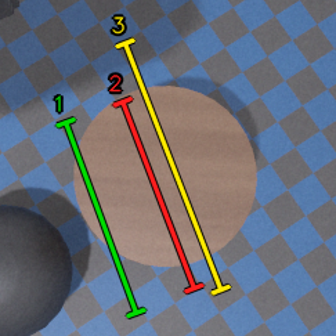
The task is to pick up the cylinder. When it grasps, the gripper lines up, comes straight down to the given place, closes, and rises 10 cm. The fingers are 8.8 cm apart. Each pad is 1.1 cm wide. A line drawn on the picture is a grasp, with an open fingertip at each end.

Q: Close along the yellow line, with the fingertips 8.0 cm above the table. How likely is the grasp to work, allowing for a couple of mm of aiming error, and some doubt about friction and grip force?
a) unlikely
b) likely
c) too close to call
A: a
